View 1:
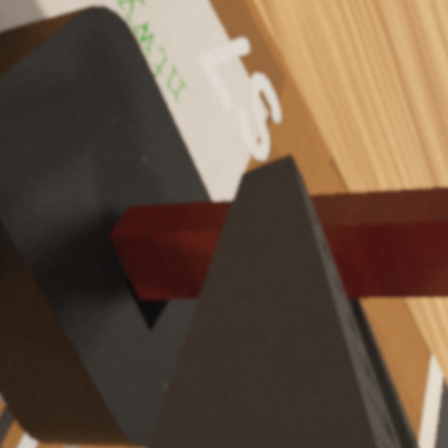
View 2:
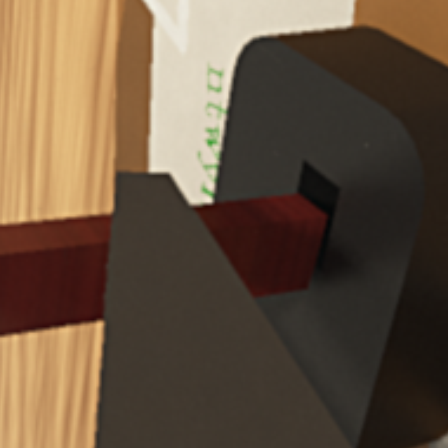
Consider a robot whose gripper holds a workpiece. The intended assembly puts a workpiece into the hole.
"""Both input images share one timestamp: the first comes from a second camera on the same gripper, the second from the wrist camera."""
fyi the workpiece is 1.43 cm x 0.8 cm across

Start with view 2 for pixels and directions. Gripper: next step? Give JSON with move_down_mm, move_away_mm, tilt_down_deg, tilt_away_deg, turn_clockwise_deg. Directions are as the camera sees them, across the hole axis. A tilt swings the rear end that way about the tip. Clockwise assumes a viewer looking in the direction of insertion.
{"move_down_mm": -4.0, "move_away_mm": -3.6, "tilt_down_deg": 4, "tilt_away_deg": 2, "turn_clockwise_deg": 3}

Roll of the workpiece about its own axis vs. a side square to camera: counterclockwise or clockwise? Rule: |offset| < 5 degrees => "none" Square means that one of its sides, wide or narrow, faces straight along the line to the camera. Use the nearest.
Clockwise
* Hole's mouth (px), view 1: (143, 277)
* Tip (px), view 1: (134, 252)
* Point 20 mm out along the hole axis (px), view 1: (241, 269)
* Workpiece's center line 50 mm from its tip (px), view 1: (417, 243)
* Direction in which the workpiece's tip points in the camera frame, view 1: [-0.88, 0.12, 0.46]
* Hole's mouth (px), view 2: (312, 214)
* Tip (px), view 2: (302, 241)
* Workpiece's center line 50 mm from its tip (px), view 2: (31, 276)
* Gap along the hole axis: 0.001 m
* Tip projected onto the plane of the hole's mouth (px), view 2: (306, 240)
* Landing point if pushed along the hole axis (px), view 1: (131, 252)

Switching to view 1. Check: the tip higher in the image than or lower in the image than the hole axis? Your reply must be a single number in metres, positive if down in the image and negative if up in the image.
-0.004

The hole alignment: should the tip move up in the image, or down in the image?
Down
